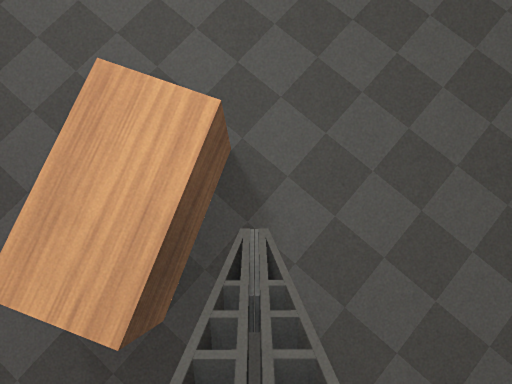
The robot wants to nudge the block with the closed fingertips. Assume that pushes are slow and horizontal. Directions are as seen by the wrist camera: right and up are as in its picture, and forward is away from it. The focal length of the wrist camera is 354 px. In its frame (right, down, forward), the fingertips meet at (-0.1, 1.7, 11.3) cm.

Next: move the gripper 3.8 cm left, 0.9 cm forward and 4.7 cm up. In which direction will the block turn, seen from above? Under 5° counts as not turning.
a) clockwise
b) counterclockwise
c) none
b

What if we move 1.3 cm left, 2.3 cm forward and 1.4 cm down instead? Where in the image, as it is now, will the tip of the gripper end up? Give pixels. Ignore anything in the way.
(221, 272)

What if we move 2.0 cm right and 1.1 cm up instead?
(317, 210)

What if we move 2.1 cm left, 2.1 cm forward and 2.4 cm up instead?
(198, 172)

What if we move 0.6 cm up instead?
(255, 225)
